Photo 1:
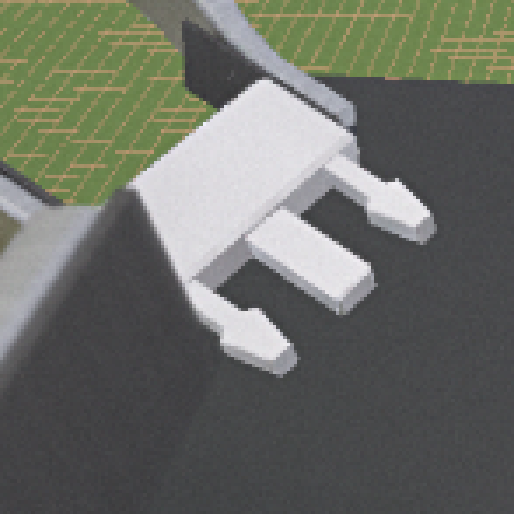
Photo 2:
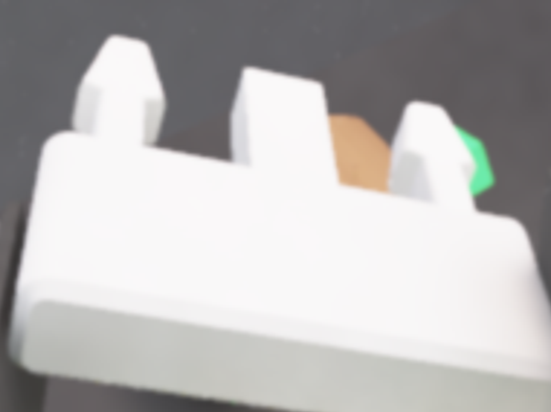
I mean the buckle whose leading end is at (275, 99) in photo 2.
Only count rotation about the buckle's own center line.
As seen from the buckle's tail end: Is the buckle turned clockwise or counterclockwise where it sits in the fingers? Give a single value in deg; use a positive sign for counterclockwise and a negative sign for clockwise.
-17
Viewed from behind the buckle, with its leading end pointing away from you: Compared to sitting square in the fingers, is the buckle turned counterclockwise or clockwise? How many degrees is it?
clockwise, 17 deg
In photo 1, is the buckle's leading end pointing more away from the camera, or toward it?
toward
